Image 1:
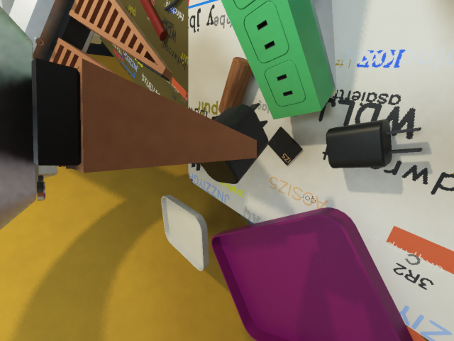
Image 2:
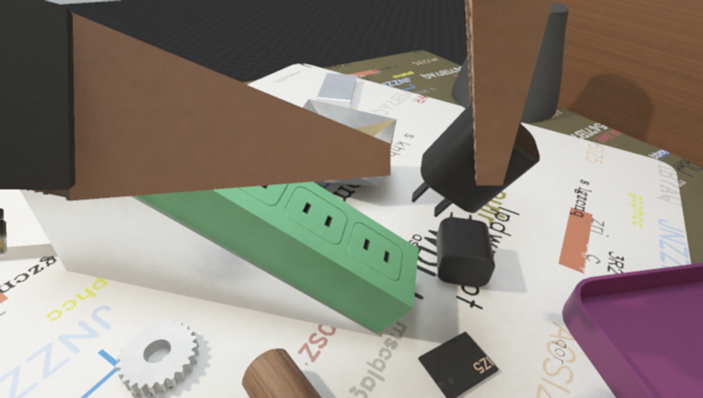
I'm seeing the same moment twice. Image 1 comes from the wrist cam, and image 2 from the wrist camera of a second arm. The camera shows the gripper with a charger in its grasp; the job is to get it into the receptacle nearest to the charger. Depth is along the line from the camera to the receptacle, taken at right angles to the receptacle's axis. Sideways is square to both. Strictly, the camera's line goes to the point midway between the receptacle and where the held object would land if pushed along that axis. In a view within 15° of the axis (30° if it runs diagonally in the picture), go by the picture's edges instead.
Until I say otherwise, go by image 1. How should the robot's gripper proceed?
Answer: It's lined up and straight, so guide it straight in.

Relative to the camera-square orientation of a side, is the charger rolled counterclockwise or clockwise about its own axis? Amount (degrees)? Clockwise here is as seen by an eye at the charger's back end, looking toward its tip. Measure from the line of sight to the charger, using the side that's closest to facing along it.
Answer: 27° clockwise
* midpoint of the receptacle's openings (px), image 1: (284, 85)
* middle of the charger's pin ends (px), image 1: (260, 113)
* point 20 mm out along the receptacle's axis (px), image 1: (272, 99)
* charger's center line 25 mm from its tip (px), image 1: (239, 135)
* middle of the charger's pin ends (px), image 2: (423, 205)
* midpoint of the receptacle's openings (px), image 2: (376, 250)
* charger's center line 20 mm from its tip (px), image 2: (453, 178)
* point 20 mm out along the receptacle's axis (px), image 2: (399, 228)
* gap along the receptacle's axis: 38.5 mm
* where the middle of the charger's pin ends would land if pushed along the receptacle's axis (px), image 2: (376, 250)
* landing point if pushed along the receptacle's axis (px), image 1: (285, 85)

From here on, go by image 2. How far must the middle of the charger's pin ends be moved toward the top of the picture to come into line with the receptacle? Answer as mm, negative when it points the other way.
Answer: 0.0

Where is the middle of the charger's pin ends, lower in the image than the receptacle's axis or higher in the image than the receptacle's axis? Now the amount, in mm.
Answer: 0.0 mm
